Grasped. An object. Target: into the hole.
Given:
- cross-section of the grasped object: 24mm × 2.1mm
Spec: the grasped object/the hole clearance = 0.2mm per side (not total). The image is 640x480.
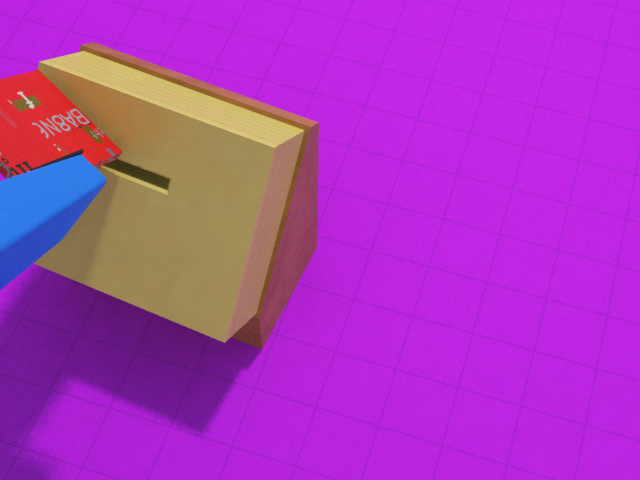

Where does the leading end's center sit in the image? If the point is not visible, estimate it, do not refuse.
(78, 114)

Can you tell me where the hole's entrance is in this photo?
(114, 165)

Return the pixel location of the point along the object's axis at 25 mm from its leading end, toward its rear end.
(4, 139)

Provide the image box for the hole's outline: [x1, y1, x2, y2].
[62, 140, 168, 191]

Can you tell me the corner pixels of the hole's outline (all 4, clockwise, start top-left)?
(64, 140), (168, 179), (165, 191), (62, 151)

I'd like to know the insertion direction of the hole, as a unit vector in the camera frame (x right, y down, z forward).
[0.32, -0.29, 0.90]

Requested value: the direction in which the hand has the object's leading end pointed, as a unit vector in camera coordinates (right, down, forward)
[0.33, -0.29, 0.90]

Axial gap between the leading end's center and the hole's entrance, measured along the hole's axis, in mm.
1.4 mm

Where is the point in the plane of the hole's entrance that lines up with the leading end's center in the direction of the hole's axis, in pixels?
(82, 112)

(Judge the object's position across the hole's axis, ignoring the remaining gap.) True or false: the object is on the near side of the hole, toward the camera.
False

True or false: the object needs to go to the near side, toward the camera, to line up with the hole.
True

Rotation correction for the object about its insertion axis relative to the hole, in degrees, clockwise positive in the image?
-25

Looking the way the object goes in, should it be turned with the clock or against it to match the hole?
Against it

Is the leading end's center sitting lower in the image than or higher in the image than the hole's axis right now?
Higher

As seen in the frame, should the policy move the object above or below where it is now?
Below

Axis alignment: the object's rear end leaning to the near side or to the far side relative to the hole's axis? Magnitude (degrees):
0 deg
